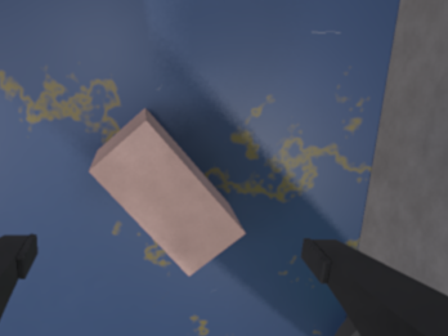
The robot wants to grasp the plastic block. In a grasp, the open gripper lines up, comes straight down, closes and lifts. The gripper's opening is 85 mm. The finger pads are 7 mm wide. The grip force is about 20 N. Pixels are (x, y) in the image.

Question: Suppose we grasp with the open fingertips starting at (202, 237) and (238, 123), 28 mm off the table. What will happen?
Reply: A finger hits the plastic block on the way in.
